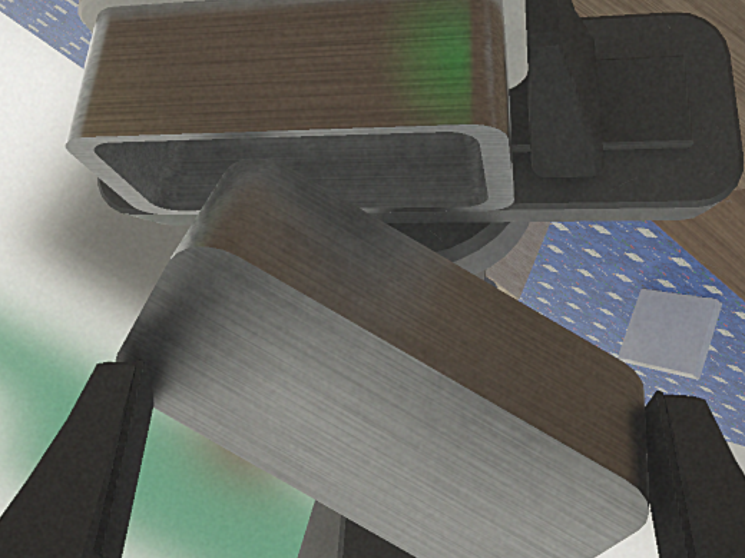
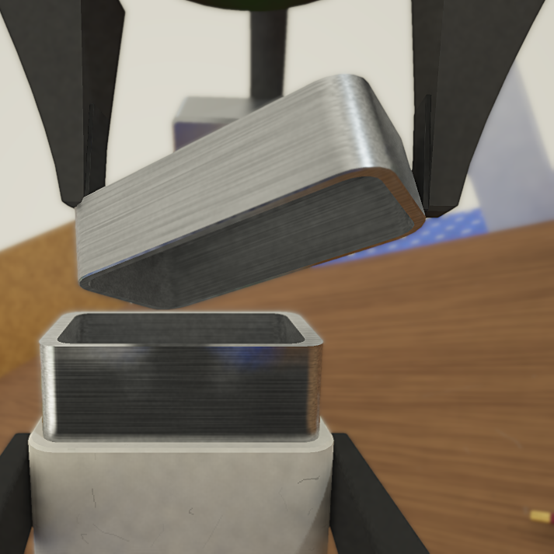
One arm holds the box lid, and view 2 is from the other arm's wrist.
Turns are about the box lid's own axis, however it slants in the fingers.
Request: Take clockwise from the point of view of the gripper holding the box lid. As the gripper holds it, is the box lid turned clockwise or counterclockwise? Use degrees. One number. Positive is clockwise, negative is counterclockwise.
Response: +25.4
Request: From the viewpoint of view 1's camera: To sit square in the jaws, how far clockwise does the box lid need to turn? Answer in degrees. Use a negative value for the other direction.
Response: -25.4
